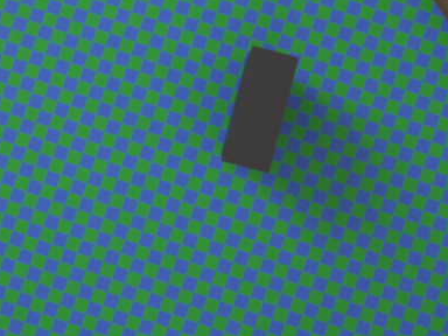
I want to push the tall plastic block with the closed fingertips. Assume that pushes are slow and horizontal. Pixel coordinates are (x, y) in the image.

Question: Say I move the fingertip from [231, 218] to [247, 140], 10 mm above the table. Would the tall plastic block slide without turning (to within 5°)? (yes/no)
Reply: yes
